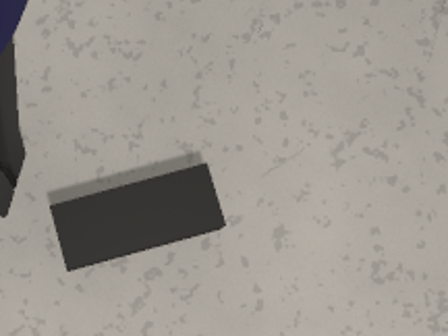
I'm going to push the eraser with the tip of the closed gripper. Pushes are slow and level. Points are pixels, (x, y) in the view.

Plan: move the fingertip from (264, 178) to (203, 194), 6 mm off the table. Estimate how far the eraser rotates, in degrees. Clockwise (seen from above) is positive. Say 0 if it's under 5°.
0
